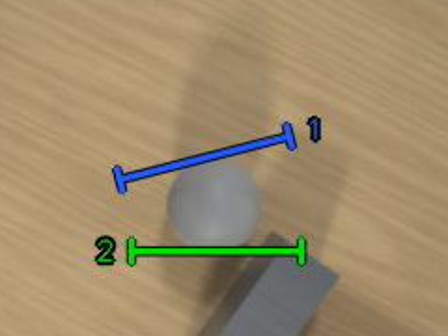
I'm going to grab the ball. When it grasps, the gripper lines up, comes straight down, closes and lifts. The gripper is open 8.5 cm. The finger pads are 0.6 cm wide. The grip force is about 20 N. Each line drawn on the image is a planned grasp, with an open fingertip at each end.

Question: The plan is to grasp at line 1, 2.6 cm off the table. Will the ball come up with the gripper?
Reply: No
